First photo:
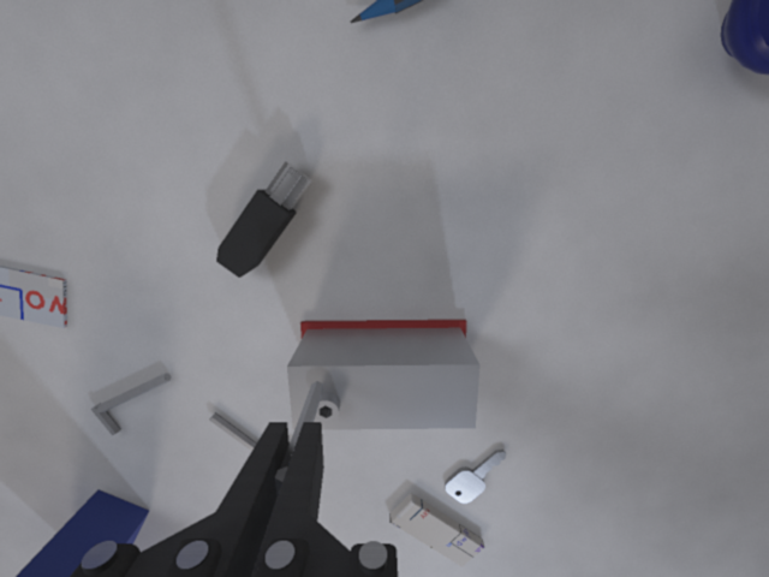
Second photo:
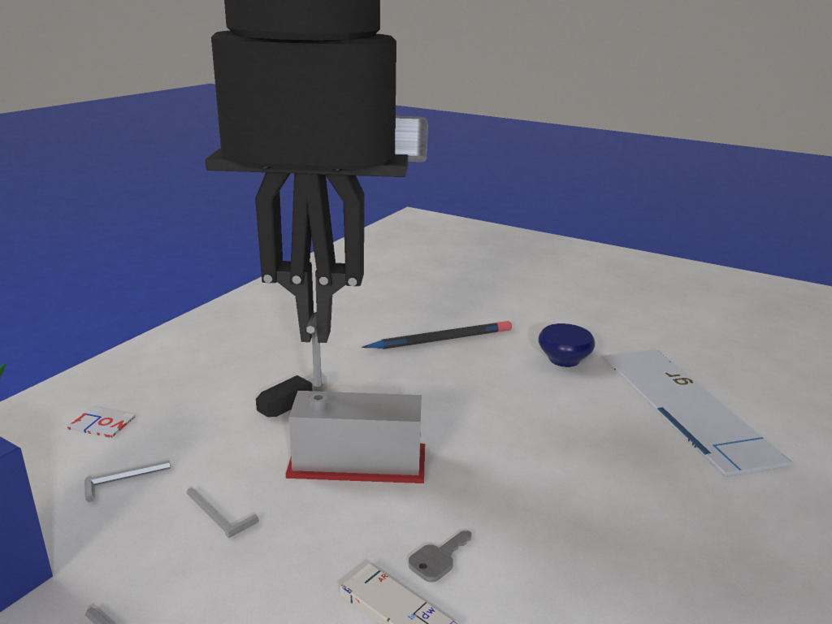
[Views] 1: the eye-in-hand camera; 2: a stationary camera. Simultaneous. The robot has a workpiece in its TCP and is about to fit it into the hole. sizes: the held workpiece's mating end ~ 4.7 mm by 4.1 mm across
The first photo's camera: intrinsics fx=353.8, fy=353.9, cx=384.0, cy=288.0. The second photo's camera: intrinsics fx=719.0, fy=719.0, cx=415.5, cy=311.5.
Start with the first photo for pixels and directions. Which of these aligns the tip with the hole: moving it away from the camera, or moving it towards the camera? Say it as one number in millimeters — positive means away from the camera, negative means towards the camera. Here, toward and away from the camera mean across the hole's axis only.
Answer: +10

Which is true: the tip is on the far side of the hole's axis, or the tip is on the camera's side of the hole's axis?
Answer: camera's side
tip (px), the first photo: (317, 386)
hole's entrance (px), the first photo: (325, 412)
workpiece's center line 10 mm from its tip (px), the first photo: (312, 402)
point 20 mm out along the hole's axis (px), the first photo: (315, 450)
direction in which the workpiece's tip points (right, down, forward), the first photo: [0.00, -0.28, 0.96]
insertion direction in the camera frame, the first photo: [0.00, -0.28, 0.96]
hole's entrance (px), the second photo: (318, 397)
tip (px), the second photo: (317, 385)
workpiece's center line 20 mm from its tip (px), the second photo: (316, 354)
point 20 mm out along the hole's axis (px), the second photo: (317, 366)
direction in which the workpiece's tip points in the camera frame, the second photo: [-0.02, 0.91, 0.42]
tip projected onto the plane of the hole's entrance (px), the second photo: (317, 386)
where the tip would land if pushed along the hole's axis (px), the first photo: (318, 384)

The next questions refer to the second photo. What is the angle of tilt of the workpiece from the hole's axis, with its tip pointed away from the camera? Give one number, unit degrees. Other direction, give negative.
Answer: 0

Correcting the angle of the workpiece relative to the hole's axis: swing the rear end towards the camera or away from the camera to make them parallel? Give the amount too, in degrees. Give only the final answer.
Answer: 0 degrees
